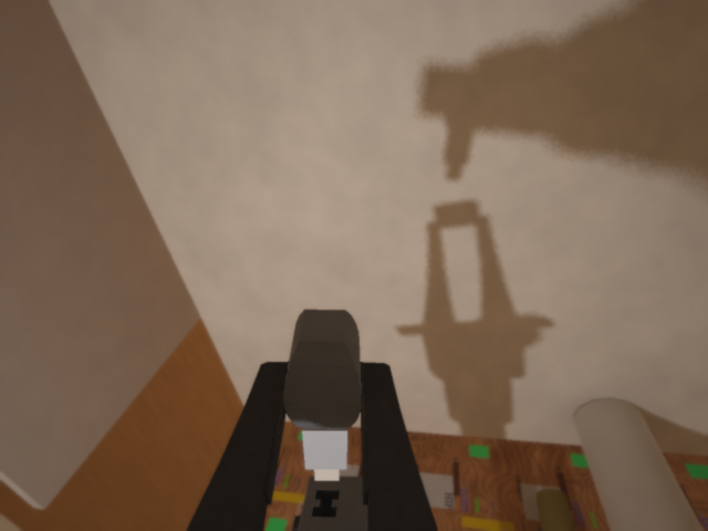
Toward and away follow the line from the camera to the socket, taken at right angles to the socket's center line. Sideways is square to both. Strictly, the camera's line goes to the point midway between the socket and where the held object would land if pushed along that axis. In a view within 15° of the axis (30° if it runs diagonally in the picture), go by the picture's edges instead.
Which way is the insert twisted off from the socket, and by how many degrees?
Counterclockwise, 8°

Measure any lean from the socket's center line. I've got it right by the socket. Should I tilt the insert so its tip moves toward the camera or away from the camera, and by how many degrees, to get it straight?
Tip toward the camera, 9°

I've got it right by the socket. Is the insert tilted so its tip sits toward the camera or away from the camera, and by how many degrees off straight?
Tip away from the camera, 9°

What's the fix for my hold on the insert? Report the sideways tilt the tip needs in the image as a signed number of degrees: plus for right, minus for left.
13°

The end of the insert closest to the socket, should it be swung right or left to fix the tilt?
It should be swung right.

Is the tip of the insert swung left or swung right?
It's swung left.

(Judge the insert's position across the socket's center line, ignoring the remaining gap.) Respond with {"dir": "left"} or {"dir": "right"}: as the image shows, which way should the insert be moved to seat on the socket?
{"dir": "left"}
